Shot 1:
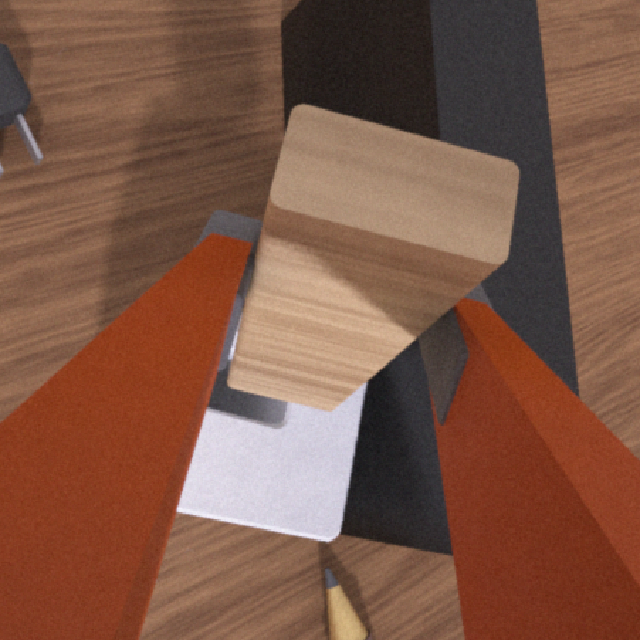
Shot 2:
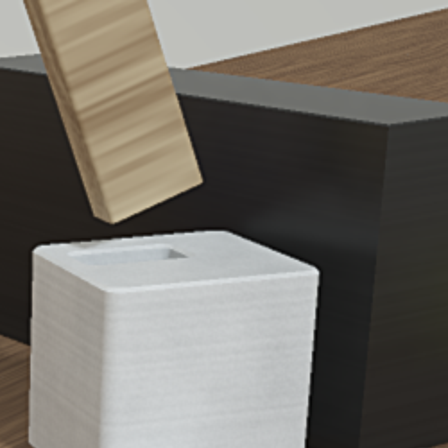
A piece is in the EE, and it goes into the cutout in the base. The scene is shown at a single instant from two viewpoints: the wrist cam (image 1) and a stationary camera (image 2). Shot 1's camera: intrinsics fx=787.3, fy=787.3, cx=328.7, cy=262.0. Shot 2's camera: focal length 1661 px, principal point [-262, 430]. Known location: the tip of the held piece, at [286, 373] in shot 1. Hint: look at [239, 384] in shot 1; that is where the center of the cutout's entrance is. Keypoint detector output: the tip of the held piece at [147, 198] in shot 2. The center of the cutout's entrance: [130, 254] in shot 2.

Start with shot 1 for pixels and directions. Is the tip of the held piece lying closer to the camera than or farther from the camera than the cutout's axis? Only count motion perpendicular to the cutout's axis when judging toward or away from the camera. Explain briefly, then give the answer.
Shot 1: tip at [286, 373], cutout at [239, 384]
Shot 2: tip at [147, 198], cutout at [130, 254]
Let g be the gap along the axis, d the offset away from shot 1's camera, and s the offset downward in shot 1
s ≈ -0.5 mm
In shot 1 it looks 12.3 mm out along the axis: 0.39 g + 0.92 d = 12.3
In shot 2 it looks 15.8 mm out along the axis: 0.97 g + 0.17 d - 0.15 s = 15.8
Solving: g = 15.0 mm, d = 7.0 mm
Answer: Farther
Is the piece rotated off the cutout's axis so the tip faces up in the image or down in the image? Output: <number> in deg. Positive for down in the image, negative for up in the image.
9
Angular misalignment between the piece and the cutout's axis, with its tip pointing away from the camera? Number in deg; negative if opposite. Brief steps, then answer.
Tip at [286, 373]
50 mm back along its center line: [313, 327]
If it were straight, that would be at [392, 354]
The difference has a component of 64.3 px closer to the camera
At about 4.17 px/mm, that's 64.3 / 4.17 = 15.4 mm
Its rear end leans asin(15.4 / 50) = 18° that way, so its tip points farther from the camera
Answer: 18
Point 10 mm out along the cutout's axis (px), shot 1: [254, 381]
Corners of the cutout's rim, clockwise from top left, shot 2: [66, 252], [168, 243], [195, 256], [90, 265]
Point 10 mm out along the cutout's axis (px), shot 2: [131, 219]
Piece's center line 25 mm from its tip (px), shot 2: [121, 117]
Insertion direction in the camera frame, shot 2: [0.03, 0.94, 0.33]
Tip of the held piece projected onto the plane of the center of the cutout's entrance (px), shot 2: [145, 250]
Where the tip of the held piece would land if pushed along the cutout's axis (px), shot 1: [262, 378]
